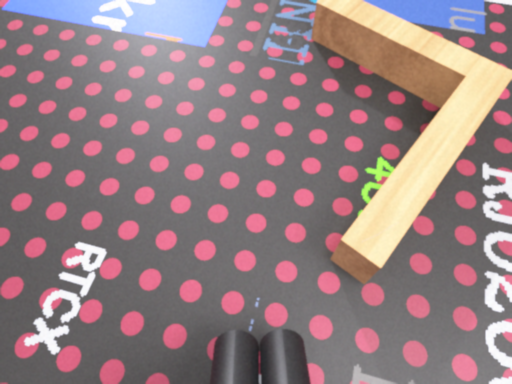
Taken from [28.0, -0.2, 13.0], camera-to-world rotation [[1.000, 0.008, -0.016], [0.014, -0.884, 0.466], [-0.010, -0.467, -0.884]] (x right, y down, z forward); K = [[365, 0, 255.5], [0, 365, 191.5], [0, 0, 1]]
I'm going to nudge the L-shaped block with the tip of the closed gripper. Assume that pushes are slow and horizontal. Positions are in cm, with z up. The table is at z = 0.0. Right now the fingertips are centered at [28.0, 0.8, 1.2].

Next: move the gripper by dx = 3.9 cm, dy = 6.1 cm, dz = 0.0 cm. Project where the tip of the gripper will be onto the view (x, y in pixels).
[365, 173]

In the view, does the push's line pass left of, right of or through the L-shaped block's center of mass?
Through it

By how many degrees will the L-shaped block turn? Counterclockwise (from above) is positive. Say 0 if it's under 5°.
0
